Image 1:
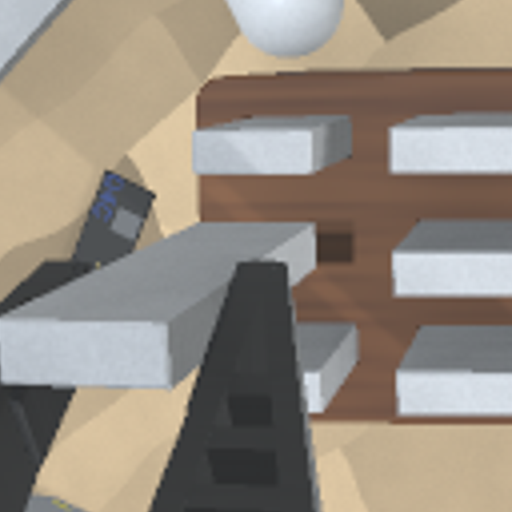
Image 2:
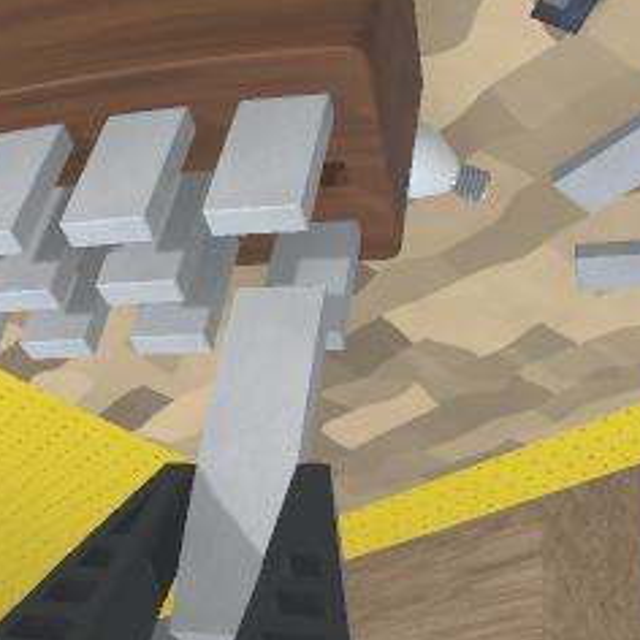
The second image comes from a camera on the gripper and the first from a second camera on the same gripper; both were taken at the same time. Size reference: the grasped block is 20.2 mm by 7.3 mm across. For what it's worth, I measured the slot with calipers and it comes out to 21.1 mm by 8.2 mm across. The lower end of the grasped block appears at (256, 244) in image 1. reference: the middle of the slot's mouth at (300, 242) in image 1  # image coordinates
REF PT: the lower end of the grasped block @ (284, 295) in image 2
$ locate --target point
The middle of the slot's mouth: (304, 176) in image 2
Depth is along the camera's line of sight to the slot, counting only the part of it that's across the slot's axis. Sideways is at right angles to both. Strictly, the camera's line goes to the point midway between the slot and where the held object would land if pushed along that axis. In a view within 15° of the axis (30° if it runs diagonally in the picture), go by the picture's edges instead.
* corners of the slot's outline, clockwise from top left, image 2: (258, 166), (344, 161), (349, 186), (266, 190)
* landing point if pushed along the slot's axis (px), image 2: (307, 190)
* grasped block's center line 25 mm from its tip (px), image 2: (265, 392)
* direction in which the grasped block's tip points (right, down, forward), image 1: [0.00, -0.14, 0.99]

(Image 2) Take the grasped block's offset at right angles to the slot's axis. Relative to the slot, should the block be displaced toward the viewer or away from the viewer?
Toward the viewer

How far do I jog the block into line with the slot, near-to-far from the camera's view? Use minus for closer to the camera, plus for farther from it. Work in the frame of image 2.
-4.4 mm

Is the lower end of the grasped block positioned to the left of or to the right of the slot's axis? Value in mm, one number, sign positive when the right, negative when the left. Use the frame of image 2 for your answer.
1.7
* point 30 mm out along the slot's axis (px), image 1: (261, 269)
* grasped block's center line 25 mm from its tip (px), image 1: (213, 270)
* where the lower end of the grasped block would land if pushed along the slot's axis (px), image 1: (299, 217)
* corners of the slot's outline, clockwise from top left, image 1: (246, 221), (353, 221), (354, 263), (248, 263)

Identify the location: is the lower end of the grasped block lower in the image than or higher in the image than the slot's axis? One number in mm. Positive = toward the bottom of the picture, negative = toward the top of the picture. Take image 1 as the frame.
-4.7

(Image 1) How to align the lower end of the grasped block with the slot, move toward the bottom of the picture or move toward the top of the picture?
down
